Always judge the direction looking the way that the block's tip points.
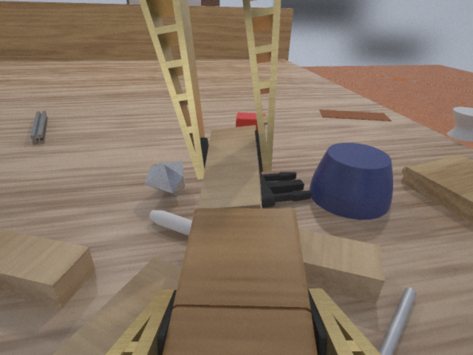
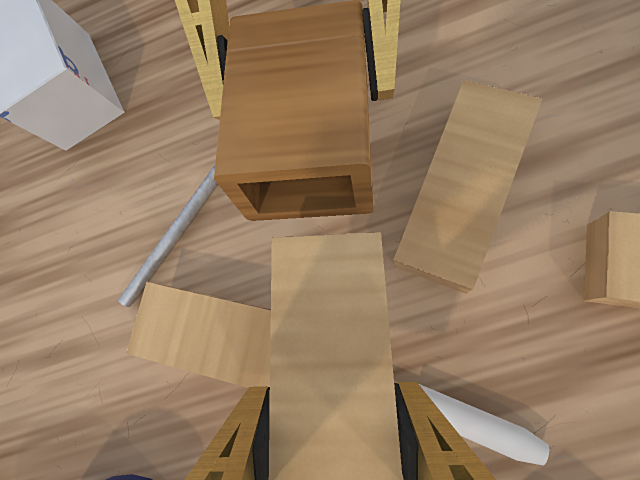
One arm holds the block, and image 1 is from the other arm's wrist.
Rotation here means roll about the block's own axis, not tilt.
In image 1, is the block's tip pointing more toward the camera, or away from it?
toward

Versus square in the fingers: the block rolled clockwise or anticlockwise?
anticlockwise
